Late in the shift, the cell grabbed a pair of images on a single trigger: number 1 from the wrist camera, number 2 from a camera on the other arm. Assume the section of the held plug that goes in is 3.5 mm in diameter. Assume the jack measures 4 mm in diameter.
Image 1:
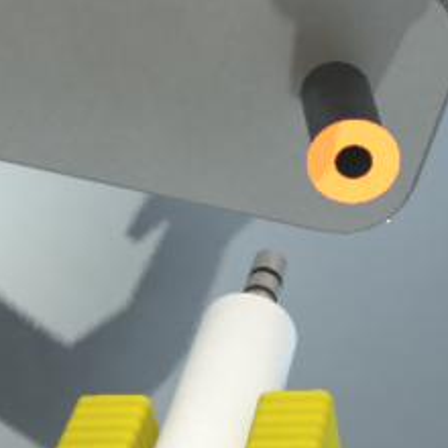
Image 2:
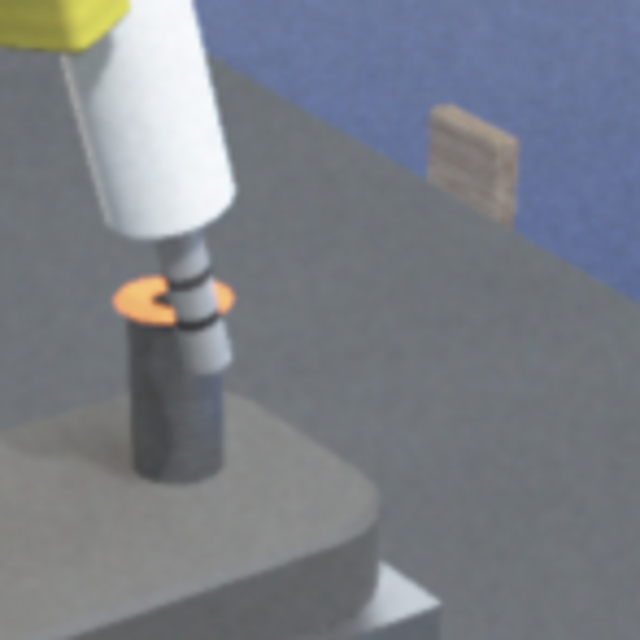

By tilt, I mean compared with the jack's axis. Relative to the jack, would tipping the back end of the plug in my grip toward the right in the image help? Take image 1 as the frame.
Yes

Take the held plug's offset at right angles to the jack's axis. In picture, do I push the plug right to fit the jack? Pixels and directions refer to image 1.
Yes

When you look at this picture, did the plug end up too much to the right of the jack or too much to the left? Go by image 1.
left

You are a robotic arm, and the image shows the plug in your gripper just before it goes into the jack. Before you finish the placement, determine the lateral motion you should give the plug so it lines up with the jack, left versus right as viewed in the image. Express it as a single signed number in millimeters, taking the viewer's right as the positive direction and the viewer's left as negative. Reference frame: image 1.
+10 mm

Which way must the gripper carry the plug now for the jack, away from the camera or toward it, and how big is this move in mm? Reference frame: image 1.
Toward the camera, 10 mm.

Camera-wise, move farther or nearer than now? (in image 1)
Nearer

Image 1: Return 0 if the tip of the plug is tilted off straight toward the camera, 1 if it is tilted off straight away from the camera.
1

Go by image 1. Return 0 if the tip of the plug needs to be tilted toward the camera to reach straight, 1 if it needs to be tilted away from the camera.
0

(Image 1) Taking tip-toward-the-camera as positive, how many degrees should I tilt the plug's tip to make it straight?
5 degrees
